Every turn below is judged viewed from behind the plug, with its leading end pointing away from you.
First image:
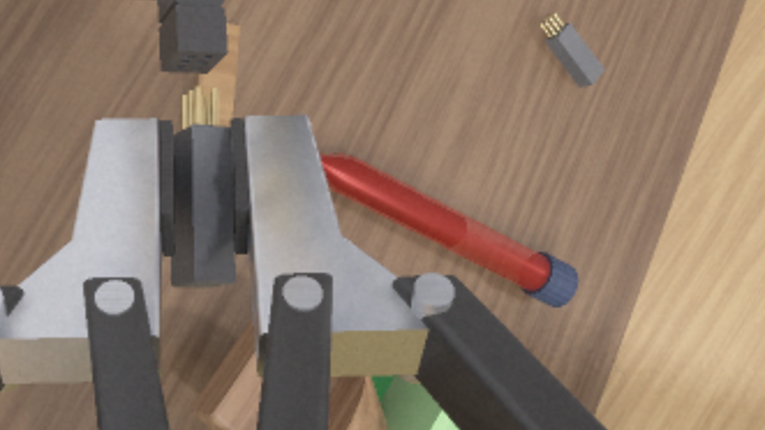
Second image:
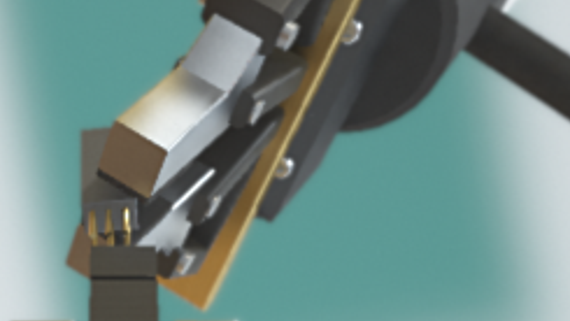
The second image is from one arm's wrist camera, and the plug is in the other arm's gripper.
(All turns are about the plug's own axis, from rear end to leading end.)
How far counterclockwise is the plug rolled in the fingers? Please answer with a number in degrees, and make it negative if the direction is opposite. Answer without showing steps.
-23
